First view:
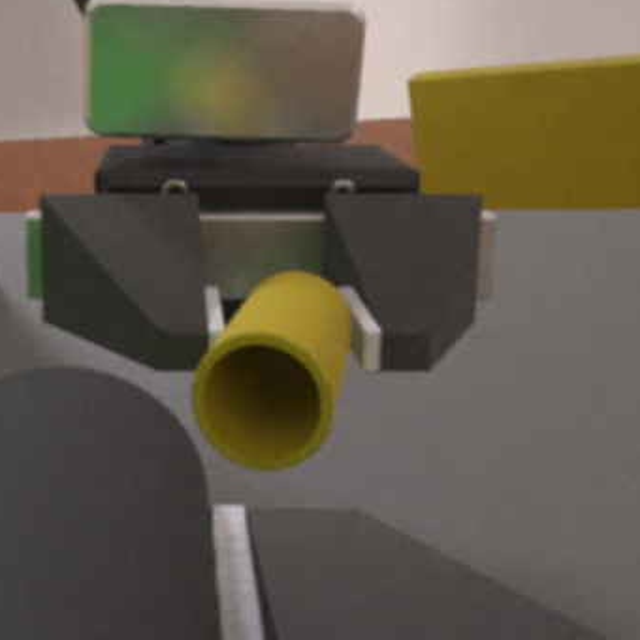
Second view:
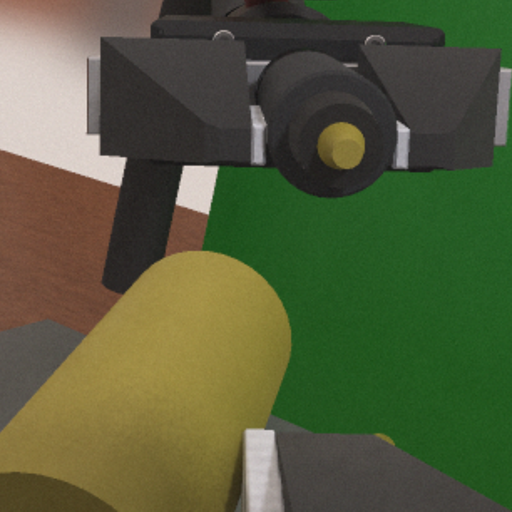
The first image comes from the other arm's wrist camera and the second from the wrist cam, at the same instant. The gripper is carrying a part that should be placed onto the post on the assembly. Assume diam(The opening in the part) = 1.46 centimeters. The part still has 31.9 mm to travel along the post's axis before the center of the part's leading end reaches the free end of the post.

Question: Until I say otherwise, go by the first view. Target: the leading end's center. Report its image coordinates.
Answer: [260, 402]

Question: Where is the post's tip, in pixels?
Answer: [84, 412]

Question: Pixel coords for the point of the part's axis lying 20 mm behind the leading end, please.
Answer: [282, 356]

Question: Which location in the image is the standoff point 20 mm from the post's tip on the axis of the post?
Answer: [100, 335]

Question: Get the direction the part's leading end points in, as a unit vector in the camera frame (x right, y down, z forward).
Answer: [-0.25, 0.11, -0.96]

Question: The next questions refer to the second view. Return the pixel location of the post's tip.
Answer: [347, 154]

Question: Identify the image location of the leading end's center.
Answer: [206, 331]

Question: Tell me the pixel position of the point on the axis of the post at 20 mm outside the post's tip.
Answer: [373, 188]

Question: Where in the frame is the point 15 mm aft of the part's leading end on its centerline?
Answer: [160, 409]

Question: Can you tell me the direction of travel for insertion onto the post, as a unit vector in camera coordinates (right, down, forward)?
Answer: [0.00, -0.14, 0.99]

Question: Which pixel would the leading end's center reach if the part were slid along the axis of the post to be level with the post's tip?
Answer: [210, 239]

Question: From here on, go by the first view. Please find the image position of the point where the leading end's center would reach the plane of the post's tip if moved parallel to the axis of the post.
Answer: [294, 546]

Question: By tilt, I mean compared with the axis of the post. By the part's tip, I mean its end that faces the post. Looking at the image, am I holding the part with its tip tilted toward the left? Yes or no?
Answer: Yes

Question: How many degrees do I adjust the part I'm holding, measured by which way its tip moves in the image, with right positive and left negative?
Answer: 14°

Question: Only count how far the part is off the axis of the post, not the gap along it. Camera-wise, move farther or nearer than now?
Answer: Nearer

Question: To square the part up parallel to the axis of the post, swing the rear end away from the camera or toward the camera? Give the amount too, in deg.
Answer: 4° toward

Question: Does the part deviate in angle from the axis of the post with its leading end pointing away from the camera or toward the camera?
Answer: Toward

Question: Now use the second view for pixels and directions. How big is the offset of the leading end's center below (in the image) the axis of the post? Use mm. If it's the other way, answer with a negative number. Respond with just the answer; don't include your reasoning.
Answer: +12.1

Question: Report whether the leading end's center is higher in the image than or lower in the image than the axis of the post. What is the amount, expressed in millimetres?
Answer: 12.1 mm lower
